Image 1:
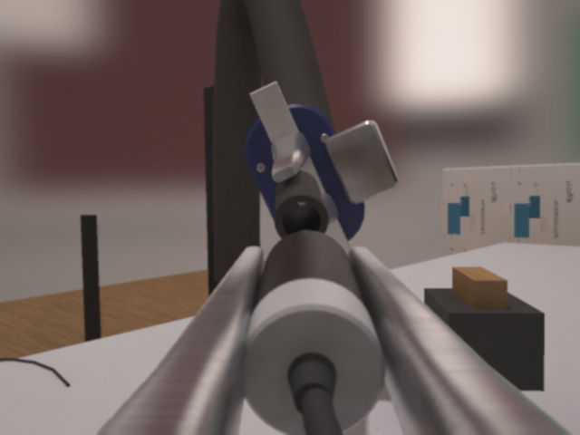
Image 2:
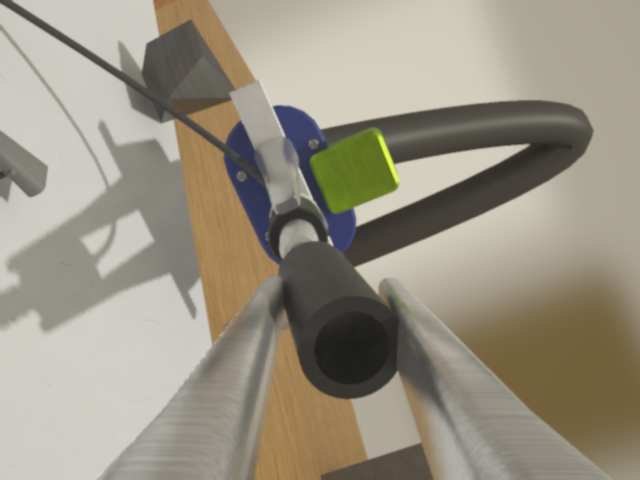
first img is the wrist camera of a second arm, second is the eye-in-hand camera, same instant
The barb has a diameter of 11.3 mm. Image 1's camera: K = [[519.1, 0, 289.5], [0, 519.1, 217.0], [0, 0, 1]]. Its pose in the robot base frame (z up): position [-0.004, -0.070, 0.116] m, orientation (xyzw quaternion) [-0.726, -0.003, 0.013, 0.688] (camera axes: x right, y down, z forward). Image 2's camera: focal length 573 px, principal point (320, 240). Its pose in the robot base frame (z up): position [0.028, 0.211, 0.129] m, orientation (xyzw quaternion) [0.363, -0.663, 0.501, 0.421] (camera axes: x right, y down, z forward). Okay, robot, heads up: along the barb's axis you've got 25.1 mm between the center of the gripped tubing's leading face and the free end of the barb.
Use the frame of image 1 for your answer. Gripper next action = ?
Tilt the gripped tubing's rear end 4° down in the image, pivoting on its leading end. Shift the gripped tubing 1.3 mm right and 1.9 mm down in the image. Then push it straight on.
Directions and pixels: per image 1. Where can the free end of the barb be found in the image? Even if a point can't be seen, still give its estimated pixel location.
(306, 247)
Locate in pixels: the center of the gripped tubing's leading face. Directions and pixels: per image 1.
(301, 221)
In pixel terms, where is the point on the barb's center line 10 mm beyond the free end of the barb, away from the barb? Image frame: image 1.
(306, 238)
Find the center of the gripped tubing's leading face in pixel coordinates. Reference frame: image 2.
(313, 276)
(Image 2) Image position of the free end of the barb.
(300, 252)
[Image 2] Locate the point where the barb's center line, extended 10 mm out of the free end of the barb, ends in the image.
(301, 260)
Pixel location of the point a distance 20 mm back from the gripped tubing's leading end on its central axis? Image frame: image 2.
(327, 301)
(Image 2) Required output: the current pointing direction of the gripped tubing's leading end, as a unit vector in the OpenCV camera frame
[-0.14, -0.18, 0.97]
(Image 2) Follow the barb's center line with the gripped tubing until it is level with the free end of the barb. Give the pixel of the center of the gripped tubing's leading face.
(308, 253)
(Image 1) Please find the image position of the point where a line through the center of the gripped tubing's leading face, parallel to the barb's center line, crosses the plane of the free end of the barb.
(301, 240)
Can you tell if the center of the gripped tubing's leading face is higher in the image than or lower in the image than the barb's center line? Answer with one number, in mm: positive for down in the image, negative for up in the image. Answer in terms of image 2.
0.4
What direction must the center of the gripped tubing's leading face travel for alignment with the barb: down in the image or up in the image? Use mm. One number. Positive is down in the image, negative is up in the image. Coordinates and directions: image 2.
-0.4
